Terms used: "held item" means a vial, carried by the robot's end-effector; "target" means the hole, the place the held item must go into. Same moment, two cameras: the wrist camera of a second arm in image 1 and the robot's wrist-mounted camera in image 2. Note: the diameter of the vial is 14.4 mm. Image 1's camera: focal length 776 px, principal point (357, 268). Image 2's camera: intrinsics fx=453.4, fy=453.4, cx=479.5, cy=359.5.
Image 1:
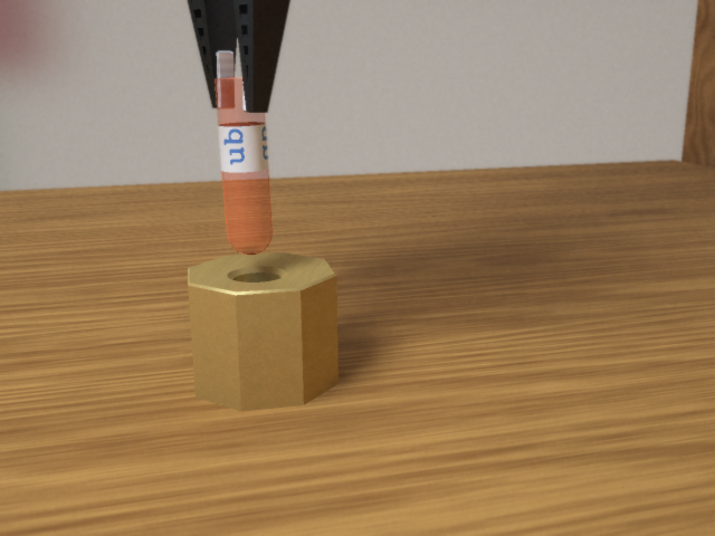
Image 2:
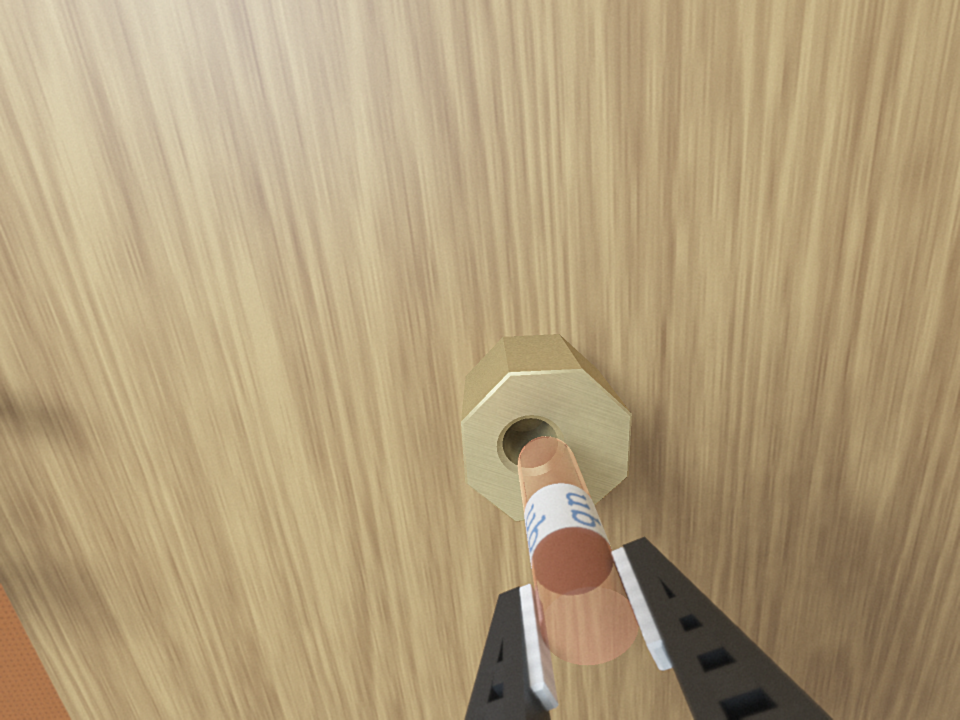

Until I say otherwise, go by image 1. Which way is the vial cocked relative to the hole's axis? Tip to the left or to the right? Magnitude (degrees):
1.5° right

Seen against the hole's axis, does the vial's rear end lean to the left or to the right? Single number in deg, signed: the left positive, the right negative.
1.5

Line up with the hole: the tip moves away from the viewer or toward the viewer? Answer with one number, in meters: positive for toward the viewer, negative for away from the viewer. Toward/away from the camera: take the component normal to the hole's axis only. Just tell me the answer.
0.0026

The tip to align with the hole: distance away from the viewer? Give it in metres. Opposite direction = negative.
-0.0026
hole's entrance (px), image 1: (257, 274)
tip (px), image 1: (251, 254)
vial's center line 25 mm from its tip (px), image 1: (245, 176)
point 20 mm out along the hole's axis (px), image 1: (254, 212)
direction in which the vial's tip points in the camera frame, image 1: [0.03, 0.96, 0.27]
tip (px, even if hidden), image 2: (543, 452)
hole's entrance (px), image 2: (530, 446)
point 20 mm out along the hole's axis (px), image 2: (539, 487)
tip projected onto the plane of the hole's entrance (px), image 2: (540, 441)
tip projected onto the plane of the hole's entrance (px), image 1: (252, 272)
